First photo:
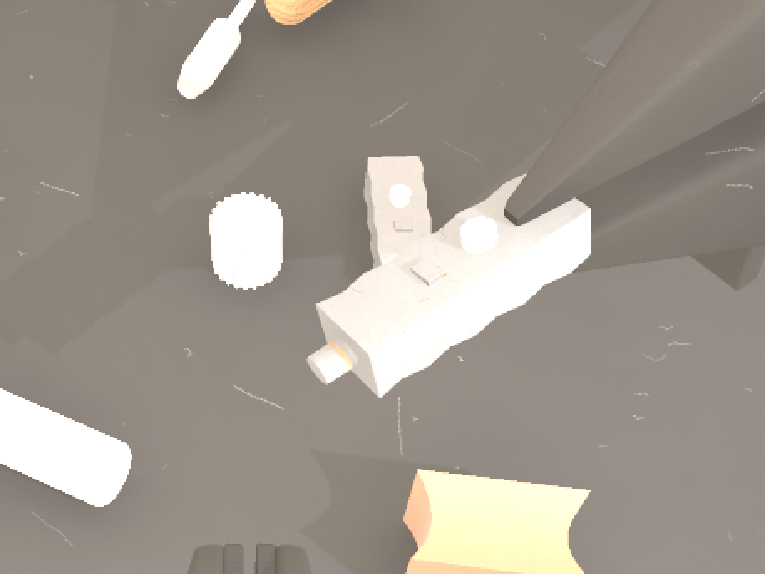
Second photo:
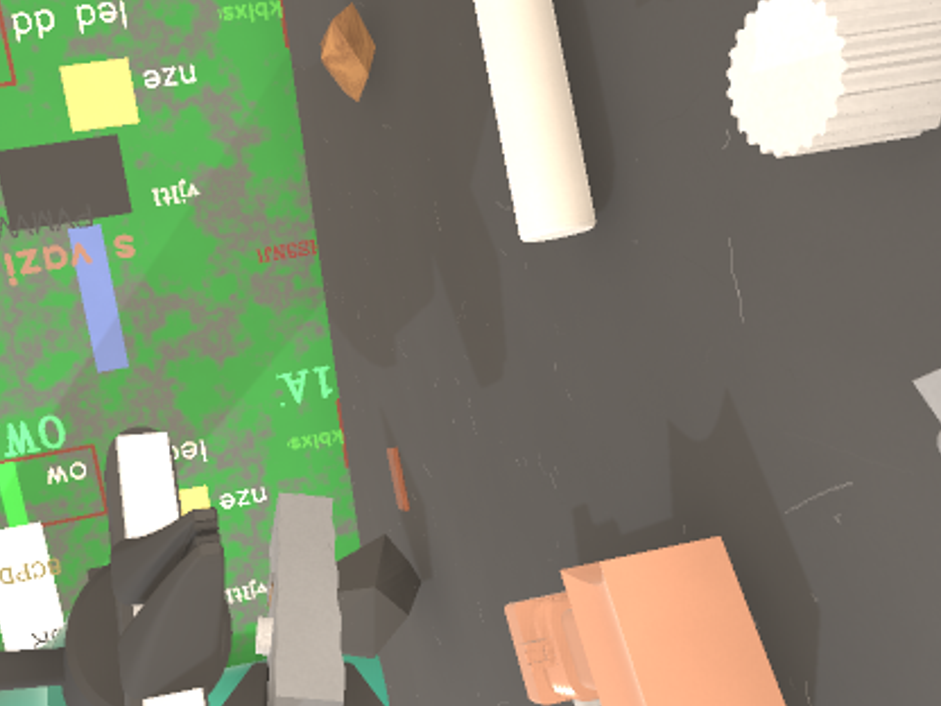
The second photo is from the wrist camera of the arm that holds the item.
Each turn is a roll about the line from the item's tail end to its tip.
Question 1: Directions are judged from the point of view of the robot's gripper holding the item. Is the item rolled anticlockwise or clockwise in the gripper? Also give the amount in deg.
Clockwise, 8 degrees
